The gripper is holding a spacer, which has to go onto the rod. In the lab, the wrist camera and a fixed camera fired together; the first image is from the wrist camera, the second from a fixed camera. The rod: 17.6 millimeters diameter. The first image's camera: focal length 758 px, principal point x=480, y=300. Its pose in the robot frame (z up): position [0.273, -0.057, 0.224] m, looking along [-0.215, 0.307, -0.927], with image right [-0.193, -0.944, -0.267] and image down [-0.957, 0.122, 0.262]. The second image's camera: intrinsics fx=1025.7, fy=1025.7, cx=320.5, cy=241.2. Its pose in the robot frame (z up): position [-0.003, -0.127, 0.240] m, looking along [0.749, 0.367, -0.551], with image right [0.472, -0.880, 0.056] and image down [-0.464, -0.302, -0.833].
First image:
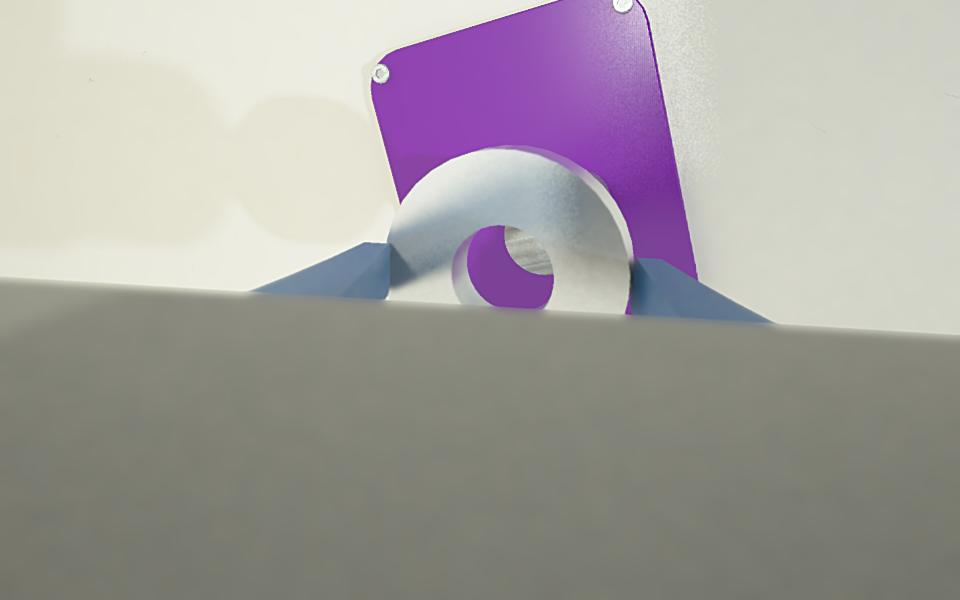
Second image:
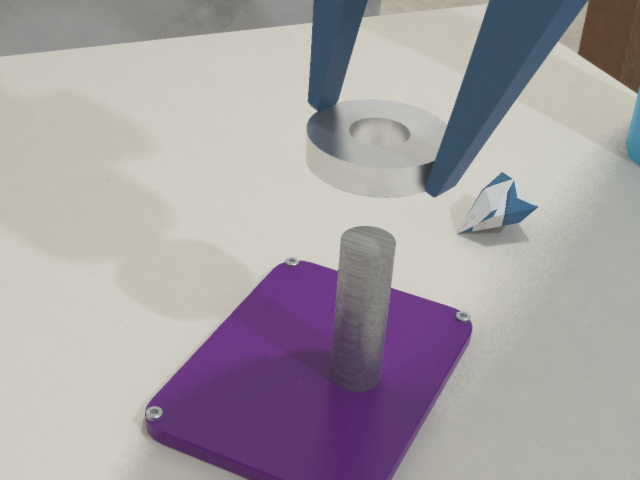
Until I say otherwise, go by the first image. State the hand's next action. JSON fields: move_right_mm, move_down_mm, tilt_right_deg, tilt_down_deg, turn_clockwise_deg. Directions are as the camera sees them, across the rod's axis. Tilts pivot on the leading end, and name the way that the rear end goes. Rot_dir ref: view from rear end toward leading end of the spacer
{"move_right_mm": -0.2, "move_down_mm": 0.0, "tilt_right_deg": 0, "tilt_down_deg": 0, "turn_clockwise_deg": 0}
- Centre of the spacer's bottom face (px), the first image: x=514, y=264
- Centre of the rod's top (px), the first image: x=543, y=235
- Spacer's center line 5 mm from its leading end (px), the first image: x=508, y=271
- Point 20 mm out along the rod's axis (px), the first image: x=523, y=254
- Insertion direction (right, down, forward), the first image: [0.27, -0.26, 0.93]
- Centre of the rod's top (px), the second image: x=368, y=240
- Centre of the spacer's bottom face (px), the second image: x=376, y=160
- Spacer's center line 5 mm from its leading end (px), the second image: x=378, y=146
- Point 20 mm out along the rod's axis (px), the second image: x=373, y=186
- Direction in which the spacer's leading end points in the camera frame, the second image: [-0.06, 0.83, 0.55]
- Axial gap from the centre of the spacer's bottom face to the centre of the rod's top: 29.1 mm
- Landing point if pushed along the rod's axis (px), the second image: x=368, y=241
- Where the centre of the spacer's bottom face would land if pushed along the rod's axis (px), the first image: x=544, y=235
